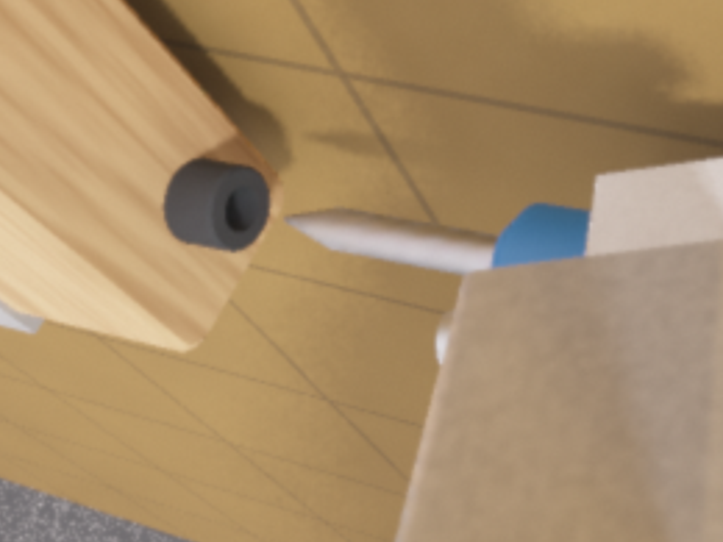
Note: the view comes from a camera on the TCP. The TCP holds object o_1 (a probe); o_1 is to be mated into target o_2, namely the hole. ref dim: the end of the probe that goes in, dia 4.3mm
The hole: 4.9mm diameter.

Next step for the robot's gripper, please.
Shift the probe 0.6 mm toward the viewer. Then push it straight in.
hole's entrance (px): x=242, y=209
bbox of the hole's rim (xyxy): [224, 186, 258, 232]
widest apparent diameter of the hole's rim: 47 px
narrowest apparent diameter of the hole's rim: 33 px
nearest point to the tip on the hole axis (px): x=282, y=216
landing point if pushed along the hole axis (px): x=245, y=211
